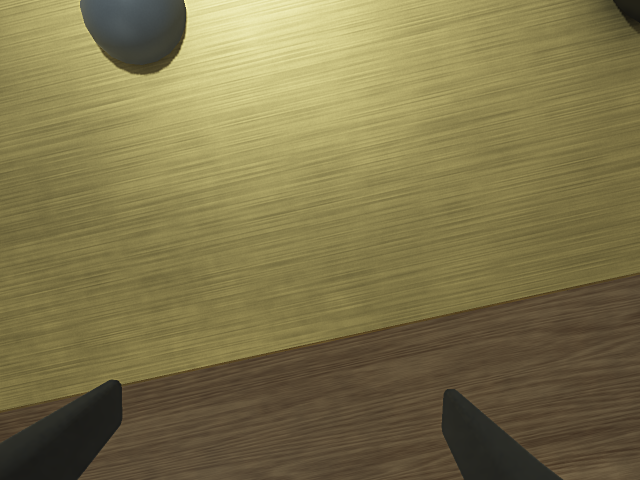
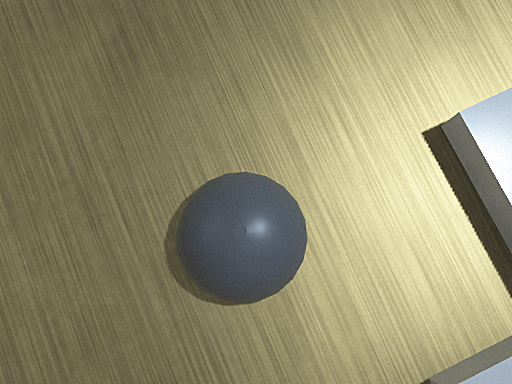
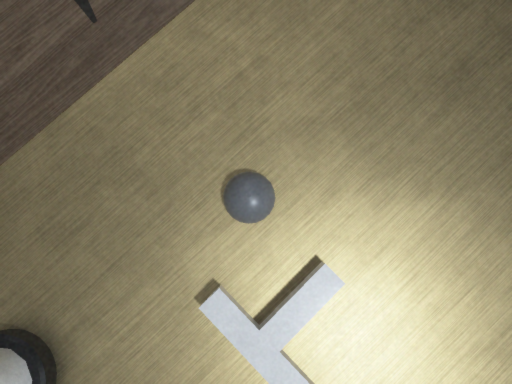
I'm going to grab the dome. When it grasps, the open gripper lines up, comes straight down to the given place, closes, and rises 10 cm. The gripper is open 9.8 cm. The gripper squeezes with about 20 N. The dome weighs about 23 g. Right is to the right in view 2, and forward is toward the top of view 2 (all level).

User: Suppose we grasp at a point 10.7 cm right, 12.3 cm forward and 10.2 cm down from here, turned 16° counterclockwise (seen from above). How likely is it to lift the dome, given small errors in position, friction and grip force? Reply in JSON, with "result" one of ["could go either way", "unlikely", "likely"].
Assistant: {"result": "unlikely"}
